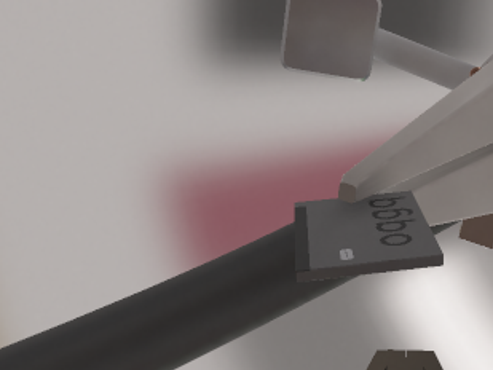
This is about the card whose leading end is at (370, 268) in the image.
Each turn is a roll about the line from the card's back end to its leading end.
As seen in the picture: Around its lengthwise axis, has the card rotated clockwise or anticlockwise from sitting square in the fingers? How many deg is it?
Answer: 14° anticlockwise
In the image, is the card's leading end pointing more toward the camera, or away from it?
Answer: toward
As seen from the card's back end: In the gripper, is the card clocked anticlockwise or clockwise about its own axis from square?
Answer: clockwise
